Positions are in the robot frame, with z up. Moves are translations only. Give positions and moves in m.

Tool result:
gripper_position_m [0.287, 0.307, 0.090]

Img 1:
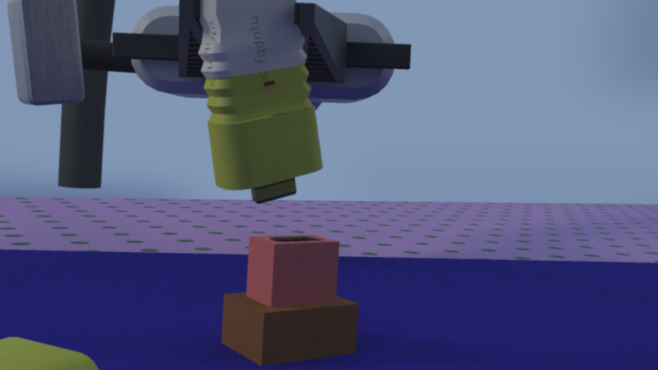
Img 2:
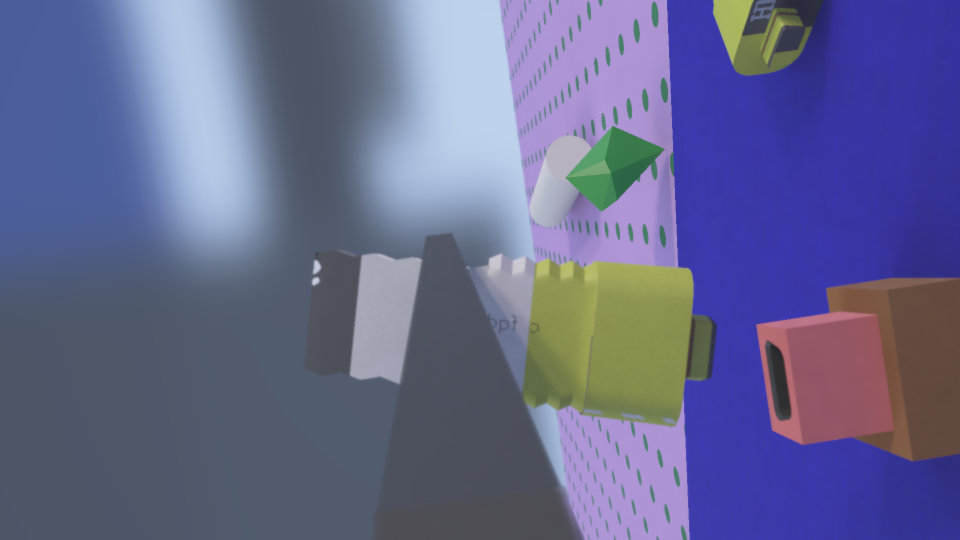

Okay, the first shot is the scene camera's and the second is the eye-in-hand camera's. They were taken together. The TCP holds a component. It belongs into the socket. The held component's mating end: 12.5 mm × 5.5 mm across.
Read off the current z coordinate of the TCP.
0.090 m
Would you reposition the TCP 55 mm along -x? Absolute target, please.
[0.232, 0.307, 0.090]
